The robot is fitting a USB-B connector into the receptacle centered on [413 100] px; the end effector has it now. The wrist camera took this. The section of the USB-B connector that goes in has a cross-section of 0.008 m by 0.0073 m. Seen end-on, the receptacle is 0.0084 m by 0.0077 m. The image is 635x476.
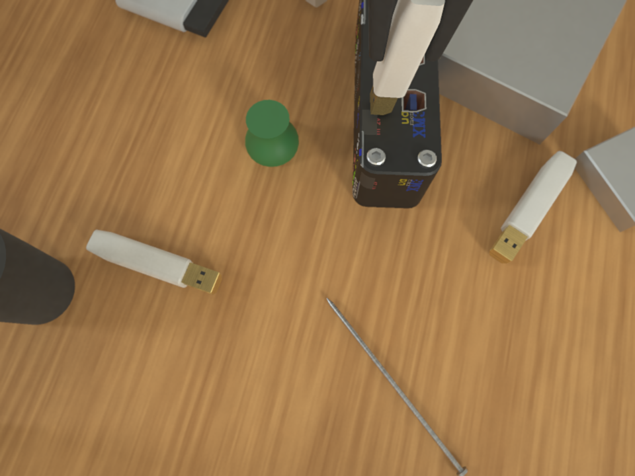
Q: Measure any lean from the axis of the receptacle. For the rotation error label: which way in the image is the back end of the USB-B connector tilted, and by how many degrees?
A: Right, 5°

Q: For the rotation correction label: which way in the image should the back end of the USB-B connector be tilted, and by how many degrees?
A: Left, 5°

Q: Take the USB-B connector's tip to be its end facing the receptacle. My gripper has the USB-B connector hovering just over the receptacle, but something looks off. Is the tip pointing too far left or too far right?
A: Too far left.

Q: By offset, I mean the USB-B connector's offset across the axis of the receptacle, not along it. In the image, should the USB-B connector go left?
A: No

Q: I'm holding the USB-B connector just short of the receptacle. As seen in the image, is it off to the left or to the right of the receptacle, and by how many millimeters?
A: To the left, 10.8 mm

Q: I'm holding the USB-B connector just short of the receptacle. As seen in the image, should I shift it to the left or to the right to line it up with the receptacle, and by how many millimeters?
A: To the right, 10.8 mm

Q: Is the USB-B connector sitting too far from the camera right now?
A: No

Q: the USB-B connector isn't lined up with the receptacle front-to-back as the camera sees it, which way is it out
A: forward, toward the camera

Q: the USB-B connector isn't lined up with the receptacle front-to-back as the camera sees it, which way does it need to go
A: back, away from the camera
